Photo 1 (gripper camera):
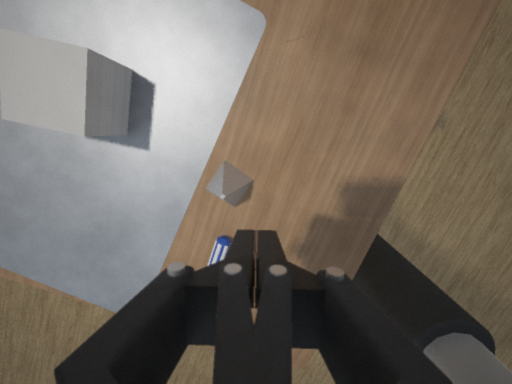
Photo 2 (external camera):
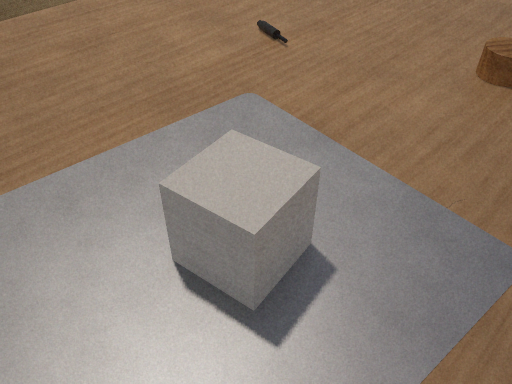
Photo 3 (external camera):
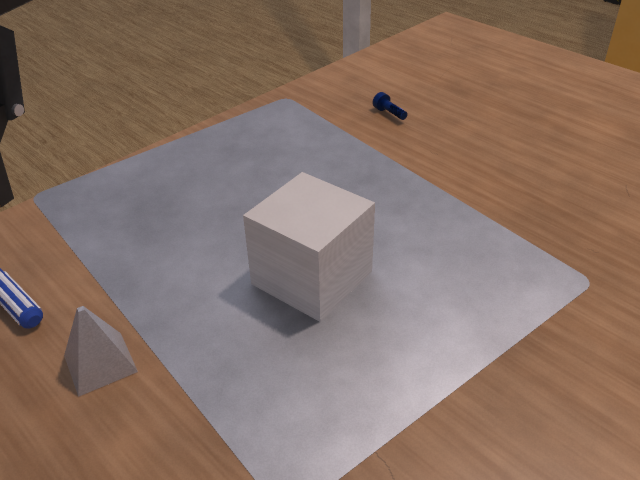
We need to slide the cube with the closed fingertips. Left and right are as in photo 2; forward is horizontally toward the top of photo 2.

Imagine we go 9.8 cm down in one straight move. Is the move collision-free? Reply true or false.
true
